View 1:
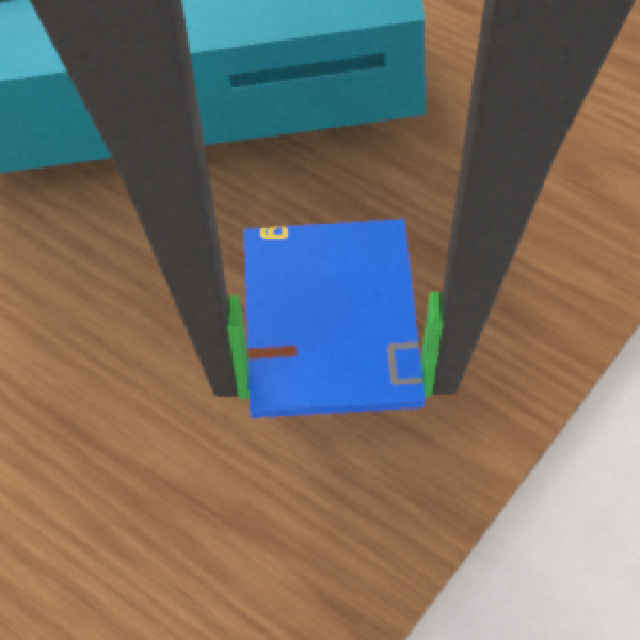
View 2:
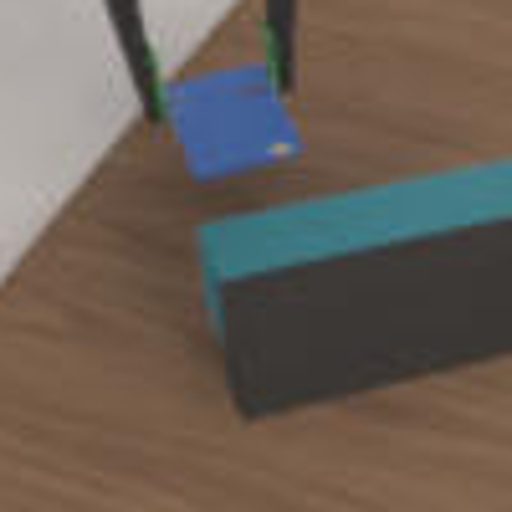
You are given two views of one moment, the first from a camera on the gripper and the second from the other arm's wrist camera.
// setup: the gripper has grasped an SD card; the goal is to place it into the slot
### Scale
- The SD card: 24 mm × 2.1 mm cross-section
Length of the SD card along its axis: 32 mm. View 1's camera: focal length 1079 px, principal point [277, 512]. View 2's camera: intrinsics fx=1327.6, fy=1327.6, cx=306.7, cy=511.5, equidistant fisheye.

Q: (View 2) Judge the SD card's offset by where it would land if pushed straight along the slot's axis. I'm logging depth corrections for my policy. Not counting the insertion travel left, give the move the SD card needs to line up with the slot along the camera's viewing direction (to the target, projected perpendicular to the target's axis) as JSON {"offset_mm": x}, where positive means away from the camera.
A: {"offset_mm": -3.4}
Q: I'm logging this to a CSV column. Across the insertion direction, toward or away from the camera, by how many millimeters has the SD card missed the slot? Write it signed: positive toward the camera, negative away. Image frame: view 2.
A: -3.4
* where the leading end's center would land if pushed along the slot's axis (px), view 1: [311, 89]
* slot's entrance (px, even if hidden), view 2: [289, 231]
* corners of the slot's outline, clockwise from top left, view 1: [228, 76], [385, 54], [385, 67], [231, 89]
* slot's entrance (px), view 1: [307, 72]
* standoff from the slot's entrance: 27.4 mm
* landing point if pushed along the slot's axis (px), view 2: [288, 245]
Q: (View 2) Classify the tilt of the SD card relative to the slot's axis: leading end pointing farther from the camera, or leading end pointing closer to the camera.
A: farther
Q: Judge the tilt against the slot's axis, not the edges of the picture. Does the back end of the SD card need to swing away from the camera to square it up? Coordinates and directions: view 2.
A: Yes
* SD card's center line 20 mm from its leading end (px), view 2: [225, 108]
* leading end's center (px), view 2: [249, 164]
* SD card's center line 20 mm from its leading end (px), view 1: [331, 337]
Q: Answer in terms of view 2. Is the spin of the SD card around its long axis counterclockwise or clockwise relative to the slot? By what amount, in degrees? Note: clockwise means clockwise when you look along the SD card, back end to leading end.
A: 4° clockwise
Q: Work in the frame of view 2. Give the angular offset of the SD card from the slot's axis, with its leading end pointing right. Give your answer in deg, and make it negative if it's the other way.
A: -1
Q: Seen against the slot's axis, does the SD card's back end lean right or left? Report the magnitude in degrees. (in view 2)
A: 1° right
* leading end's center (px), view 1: [324, 228]
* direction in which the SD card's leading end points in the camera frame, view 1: [-0.04, -0.90, 0.44]
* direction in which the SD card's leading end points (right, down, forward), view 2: [0.30, 0.80, -0.52]
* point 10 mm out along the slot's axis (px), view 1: [311, 121]
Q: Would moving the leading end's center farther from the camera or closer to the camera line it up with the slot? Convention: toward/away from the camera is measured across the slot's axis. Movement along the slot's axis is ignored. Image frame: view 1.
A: closer
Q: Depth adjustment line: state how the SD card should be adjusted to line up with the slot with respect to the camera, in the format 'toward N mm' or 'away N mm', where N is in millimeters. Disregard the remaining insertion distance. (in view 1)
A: toward 3.7 mm
